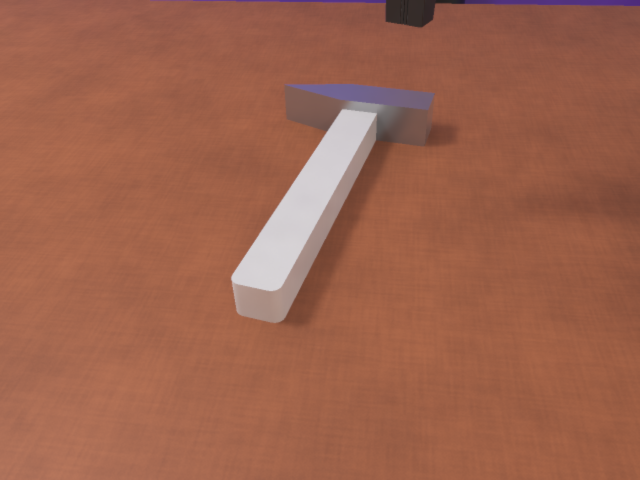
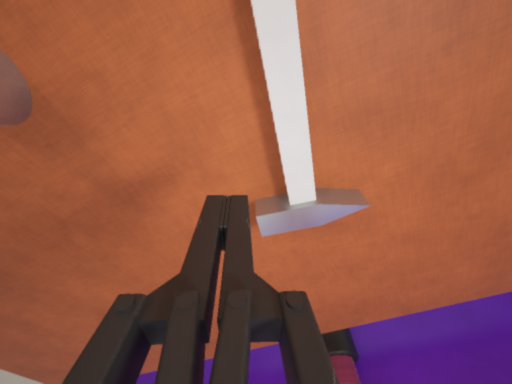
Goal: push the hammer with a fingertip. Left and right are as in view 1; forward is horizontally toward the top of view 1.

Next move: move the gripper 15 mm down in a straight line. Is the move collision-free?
Yes
